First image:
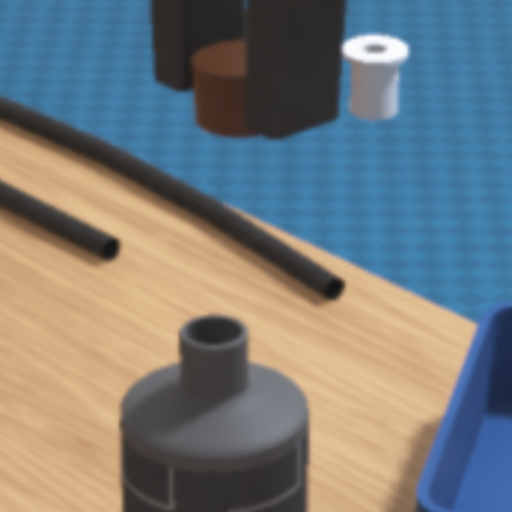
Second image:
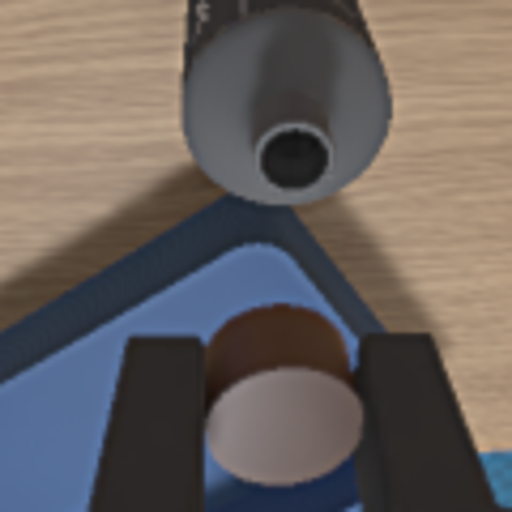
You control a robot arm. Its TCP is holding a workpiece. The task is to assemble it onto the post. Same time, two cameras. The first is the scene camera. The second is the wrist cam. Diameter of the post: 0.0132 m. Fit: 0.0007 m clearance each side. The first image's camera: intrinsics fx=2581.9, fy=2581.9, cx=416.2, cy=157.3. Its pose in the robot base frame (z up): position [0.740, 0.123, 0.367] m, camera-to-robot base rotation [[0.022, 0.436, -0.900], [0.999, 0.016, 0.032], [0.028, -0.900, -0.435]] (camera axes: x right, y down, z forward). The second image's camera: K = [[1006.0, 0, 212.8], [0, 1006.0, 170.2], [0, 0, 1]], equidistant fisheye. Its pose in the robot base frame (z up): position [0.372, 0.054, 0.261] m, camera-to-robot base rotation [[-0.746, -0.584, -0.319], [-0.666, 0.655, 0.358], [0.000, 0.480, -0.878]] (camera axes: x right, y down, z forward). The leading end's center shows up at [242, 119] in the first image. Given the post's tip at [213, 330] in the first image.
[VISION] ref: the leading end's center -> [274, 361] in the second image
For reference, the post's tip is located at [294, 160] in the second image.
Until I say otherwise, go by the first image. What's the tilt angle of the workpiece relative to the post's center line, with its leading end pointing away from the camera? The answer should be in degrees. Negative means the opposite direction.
-1.9
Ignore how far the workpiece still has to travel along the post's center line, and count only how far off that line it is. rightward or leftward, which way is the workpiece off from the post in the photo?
rightward
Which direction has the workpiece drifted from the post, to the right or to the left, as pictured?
It has drifted to the right.
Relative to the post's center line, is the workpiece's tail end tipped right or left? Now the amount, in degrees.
left, 1.9 degrees
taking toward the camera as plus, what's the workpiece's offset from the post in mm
+2.3 mm
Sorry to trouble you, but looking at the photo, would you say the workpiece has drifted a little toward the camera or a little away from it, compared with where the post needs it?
toward
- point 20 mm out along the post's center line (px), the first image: [213, 237]
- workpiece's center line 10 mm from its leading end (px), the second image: [283, 417]
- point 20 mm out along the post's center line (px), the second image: [304, 228]
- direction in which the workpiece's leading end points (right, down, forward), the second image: [-0.05, -0.47, 0.88]
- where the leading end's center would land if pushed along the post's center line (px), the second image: [259, 176]
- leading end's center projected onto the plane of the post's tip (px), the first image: [243, 336]
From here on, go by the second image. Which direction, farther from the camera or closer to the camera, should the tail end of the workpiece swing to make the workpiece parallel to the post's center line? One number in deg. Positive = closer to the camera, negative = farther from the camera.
0.0
